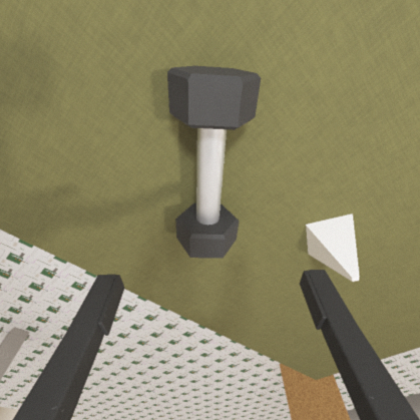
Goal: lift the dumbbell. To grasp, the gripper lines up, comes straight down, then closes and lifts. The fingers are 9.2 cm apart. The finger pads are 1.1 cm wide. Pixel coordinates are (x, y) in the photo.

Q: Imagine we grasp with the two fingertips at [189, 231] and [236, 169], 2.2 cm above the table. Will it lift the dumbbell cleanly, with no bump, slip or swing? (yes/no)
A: no
